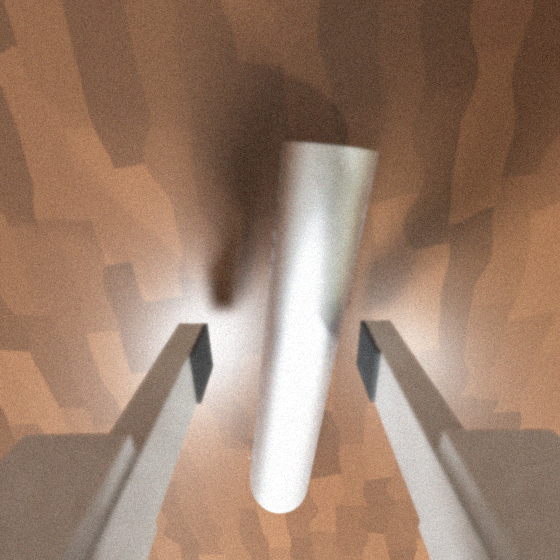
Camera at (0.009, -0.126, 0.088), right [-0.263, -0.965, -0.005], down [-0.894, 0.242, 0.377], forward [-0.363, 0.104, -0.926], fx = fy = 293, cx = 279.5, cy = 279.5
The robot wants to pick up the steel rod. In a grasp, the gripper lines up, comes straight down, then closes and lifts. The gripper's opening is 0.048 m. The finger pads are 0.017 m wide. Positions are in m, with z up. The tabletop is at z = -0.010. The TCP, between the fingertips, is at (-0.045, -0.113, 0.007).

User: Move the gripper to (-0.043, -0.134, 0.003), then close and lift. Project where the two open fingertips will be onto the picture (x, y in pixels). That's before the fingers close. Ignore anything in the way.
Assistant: (273, 319) and (419, 317)

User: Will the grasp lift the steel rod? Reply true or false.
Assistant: false
